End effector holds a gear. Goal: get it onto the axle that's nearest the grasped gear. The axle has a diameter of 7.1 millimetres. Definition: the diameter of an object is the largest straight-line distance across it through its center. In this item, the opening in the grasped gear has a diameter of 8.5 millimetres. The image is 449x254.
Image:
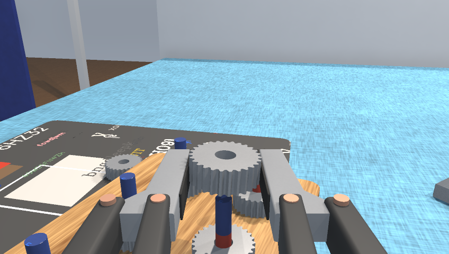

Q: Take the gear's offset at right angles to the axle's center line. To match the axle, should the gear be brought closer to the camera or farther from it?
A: Farther
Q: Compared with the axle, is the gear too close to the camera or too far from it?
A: Too close
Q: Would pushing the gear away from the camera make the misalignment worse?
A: No
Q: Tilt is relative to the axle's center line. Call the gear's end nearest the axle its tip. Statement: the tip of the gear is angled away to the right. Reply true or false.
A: false
